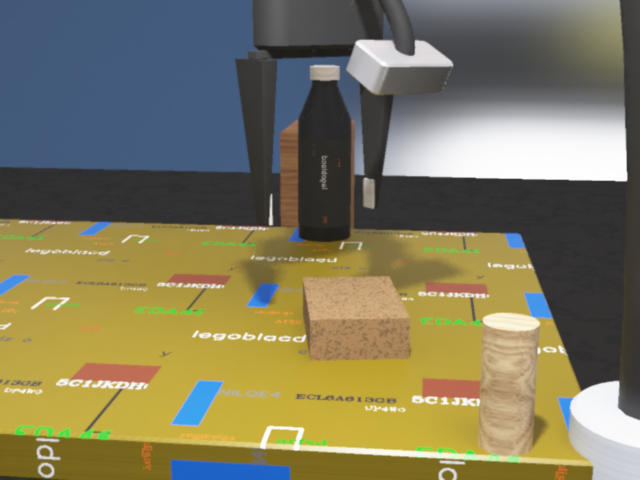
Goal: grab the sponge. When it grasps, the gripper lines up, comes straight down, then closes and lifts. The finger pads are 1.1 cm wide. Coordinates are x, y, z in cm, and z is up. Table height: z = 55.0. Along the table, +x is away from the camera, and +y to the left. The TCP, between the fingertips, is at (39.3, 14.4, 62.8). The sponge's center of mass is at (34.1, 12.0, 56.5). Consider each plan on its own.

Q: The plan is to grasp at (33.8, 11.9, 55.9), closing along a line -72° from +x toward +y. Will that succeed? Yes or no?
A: Yes

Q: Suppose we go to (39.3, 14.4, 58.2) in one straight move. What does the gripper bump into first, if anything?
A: Nothing

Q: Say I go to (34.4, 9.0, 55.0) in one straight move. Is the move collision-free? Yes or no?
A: No

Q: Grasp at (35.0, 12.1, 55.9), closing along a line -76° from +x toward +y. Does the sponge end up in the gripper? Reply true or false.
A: true

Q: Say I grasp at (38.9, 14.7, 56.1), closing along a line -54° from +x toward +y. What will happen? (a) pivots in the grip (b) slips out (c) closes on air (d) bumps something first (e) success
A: b

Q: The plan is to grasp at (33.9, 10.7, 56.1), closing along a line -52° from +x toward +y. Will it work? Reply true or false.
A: false

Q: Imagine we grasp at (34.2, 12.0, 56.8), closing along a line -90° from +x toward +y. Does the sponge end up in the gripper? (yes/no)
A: yes

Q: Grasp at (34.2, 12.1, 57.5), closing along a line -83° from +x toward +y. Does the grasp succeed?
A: Yes

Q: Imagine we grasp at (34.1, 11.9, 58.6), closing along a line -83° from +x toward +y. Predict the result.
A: The fingers miss it, and close on air.

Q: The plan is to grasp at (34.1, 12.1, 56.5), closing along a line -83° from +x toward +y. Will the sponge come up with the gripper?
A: Yes

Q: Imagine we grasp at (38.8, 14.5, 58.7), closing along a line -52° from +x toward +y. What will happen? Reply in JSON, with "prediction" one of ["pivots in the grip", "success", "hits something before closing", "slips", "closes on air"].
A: {"prediction": "closes on air"}

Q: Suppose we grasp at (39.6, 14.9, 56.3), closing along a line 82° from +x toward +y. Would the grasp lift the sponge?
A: No

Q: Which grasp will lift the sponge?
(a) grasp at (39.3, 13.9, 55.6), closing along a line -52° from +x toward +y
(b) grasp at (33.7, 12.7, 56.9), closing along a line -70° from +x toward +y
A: (b)
